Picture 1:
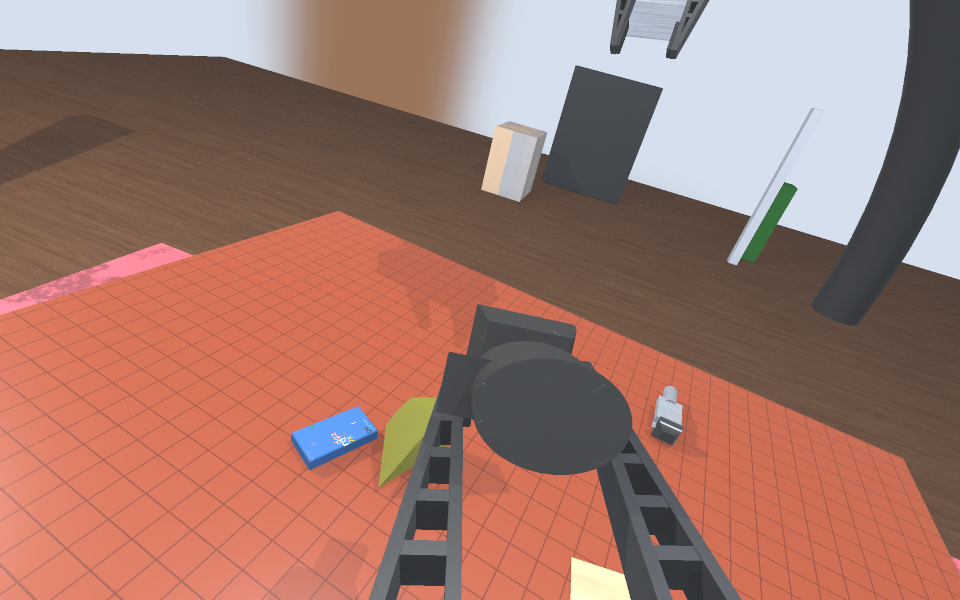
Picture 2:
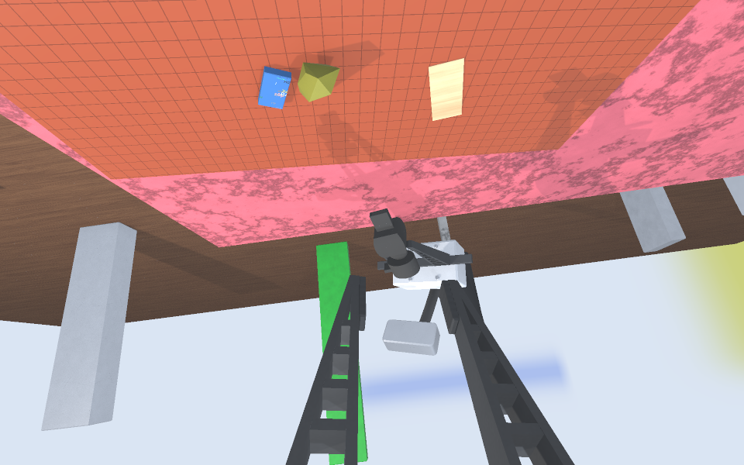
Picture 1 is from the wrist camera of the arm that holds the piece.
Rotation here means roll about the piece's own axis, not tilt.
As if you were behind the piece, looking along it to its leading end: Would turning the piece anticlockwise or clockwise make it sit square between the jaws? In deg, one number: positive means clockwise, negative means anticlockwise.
-9

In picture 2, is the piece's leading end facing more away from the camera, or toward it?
toward
